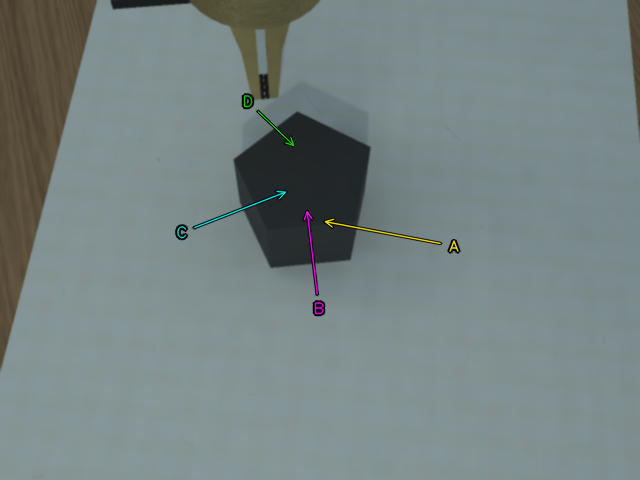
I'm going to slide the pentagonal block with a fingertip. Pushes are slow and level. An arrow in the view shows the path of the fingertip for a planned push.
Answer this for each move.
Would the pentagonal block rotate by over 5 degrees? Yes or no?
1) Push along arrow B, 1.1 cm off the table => No
